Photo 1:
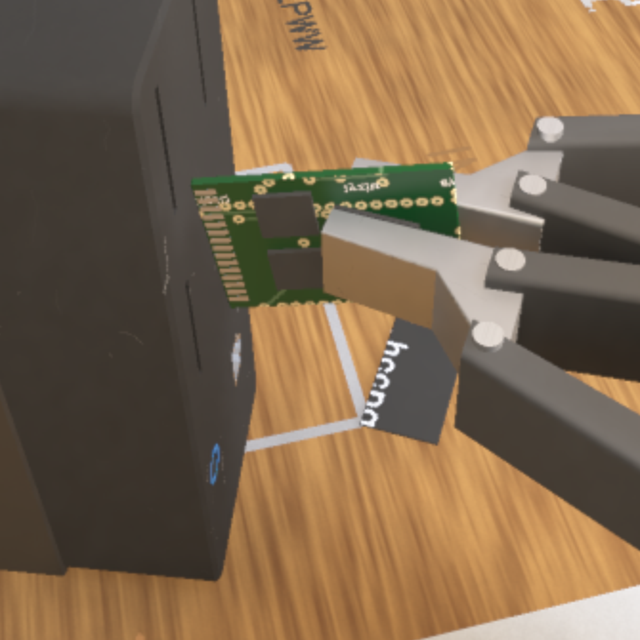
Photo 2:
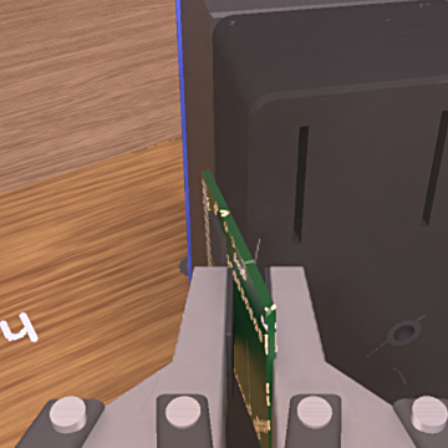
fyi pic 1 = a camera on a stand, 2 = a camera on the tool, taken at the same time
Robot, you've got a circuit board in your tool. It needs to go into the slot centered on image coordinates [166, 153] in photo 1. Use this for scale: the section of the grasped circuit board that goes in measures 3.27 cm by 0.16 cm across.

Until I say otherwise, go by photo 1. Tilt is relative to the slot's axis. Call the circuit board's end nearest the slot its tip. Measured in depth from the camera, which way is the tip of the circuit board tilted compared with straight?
Away from the camera
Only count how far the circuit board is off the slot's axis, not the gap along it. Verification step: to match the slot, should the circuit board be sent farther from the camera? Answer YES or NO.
YES
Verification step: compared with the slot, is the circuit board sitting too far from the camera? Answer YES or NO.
NO
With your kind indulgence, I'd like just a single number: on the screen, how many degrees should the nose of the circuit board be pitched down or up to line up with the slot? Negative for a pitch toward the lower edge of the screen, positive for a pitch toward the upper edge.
+7°
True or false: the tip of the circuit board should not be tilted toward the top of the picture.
False
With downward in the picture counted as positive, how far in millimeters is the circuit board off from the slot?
+16.6 mm
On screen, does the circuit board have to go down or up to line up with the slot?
Up
